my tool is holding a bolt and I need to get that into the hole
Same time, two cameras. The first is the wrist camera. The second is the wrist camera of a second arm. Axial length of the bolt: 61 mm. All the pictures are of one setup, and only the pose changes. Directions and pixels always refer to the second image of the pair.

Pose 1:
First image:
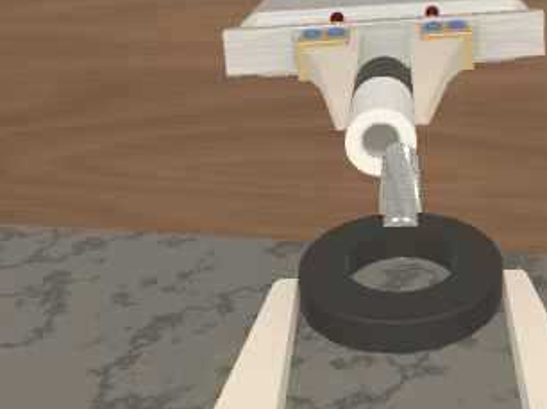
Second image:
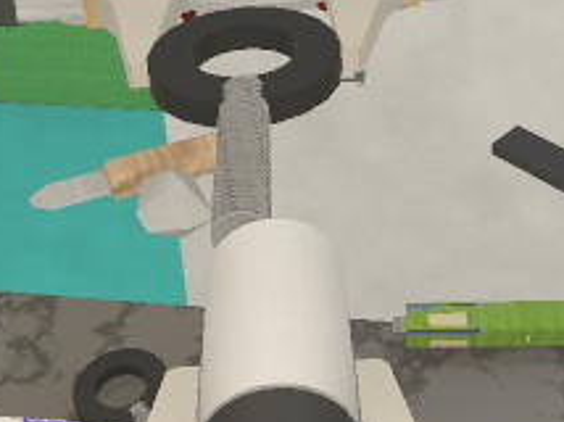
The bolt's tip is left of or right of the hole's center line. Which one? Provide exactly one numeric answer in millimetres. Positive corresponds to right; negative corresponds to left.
-4.3

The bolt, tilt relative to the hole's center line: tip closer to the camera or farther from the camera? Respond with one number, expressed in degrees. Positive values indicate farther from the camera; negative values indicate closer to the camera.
0.0

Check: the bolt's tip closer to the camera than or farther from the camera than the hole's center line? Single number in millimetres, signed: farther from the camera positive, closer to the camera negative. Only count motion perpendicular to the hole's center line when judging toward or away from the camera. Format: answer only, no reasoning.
1.0

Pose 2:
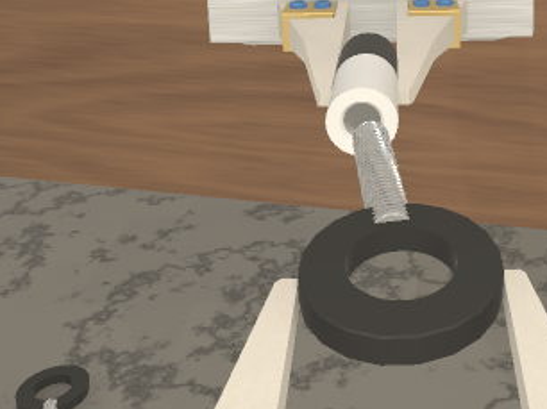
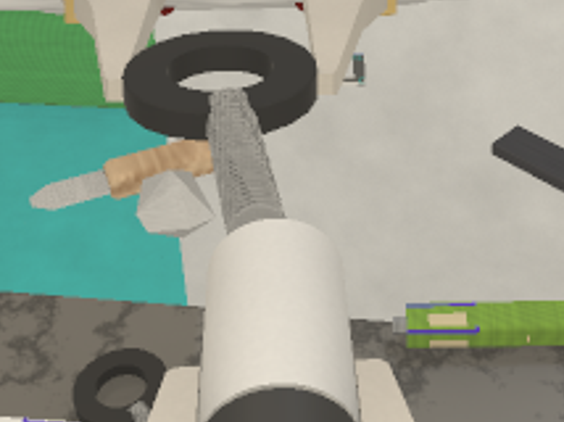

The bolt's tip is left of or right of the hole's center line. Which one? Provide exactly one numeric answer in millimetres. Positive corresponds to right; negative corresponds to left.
-2.1

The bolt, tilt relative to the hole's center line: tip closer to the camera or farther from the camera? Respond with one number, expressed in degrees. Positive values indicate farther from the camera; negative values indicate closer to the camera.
-4.9

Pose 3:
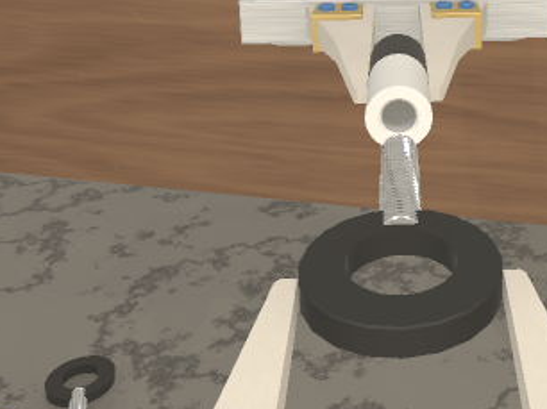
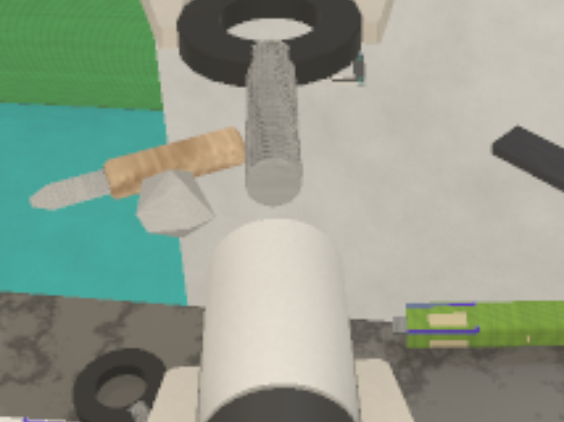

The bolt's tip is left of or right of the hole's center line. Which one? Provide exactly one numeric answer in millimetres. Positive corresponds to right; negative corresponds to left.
0.0

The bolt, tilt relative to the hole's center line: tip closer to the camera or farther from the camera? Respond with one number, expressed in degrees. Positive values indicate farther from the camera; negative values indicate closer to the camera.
0.0

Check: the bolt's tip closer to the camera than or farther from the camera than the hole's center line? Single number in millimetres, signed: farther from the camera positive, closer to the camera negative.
0.0

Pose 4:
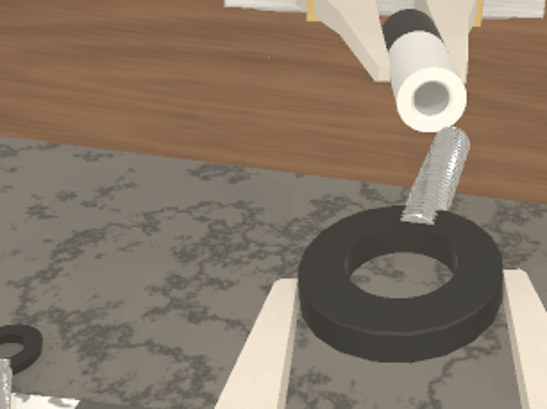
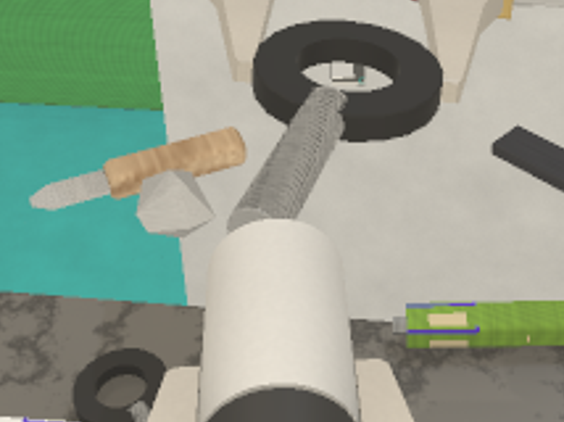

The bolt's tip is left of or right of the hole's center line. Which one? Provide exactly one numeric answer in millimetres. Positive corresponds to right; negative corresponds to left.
-2.7

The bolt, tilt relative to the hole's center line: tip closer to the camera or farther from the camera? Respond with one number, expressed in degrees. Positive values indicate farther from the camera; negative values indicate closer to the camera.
-1.1

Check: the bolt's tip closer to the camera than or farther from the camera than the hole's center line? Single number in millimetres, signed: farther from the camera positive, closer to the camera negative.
4.1

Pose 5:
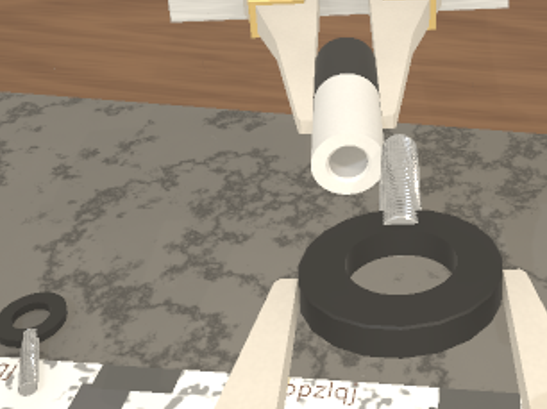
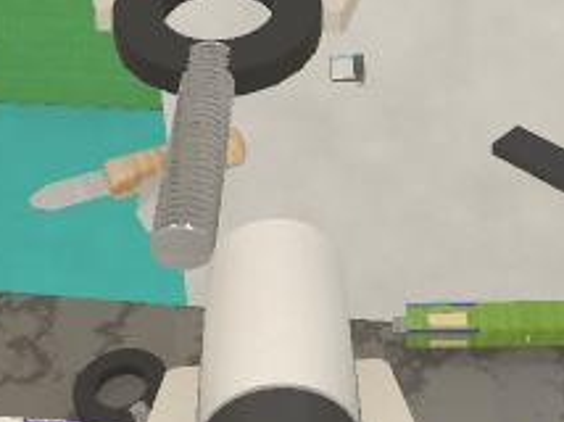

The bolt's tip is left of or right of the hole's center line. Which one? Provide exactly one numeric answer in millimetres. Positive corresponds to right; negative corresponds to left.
-11.3

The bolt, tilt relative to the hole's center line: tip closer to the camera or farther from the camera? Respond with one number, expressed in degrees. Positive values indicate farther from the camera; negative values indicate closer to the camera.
11.4

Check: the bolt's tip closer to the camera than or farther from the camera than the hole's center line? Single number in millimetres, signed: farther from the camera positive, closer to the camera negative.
-2.7

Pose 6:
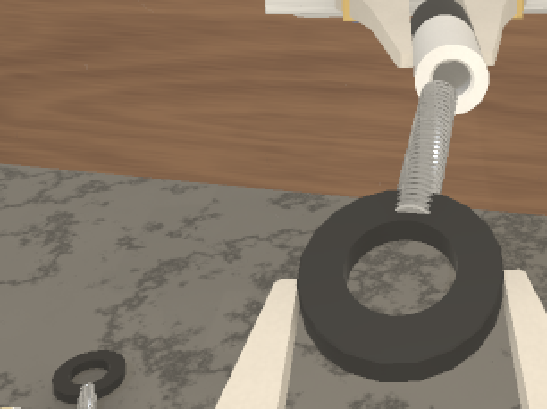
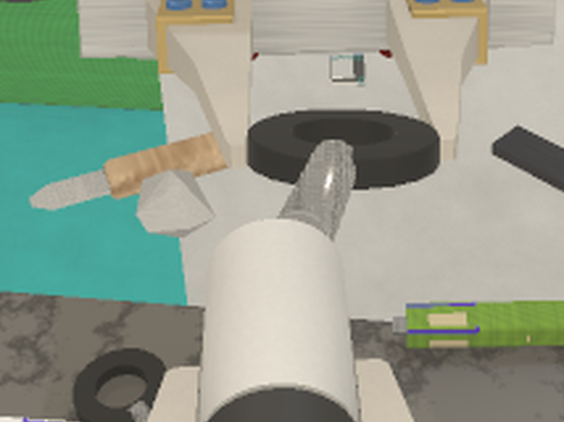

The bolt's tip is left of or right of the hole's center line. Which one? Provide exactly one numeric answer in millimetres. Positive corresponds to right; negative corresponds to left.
3.2

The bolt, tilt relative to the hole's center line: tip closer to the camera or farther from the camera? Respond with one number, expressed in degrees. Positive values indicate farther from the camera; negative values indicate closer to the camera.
-18.6

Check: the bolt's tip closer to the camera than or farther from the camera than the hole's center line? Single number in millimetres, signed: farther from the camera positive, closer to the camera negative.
0.7
